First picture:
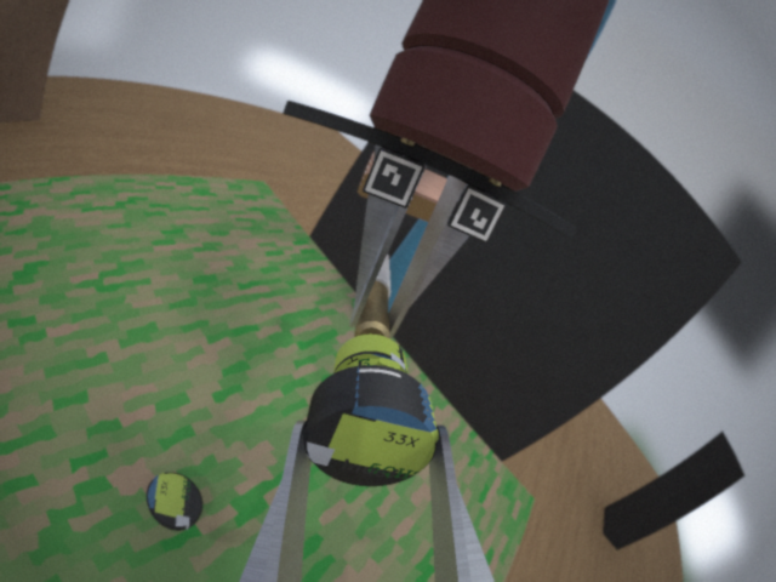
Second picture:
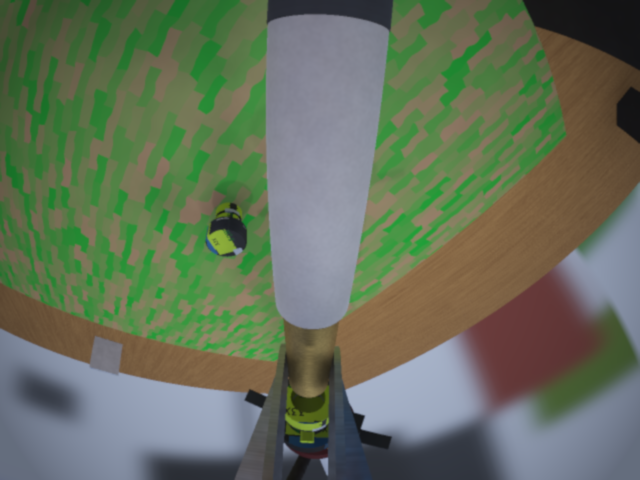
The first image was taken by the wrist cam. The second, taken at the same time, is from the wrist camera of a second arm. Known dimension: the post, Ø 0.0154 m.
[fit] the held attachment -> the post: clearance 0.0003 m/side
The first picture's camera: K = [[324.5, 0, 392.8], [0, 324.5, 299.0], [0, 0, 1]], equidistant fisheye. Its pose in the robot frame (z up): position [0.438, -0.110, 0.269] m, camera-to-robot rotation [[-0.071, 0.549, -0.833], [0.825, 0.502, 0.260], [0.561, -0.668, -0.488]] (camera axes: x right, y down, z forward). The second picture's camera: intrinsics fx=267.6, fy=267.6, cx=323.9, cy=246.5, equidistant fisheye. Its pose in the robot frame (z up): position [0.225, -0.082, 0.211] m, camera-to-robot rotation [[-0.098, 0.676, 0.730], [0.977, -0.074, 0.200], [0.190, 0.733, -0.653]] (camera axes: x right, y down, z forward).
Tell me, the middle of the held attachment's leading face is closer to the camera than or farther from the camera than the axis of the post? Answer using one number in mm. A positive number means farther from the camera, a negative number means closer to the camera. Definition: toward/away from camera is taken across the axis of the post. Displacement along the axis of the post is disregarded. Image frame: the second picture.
0.1
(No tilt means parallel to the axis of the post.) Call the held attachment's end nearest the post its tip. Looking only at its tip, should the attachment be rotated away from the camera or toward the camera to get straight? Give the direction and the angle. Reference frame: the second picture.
Toward the camera, 2°
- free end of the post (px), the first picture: [371, 339]
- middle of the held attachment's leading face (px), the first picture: [370, 364]
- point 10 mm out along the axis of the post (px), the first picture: [371, 352]
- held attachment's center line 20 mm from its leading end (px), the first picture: [370, 398]
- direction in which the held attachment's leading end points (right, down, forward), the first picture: [-0.06, -0.39, 0.92]
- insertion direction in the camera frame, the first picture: [-0.03, -0.42, 0.91]
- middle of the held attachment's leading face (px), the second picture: [308, 397]
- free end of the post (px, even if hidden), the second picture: [308, 381]
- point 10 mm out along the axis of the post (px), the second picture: [308, 390]
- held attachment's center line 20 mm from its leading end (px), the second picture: [308, 411]
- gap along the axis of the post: 18.3 mm
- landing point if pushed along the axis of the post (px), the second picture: [308, 381]
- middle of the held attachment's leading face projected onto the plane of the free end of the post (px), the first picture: [371, 339]
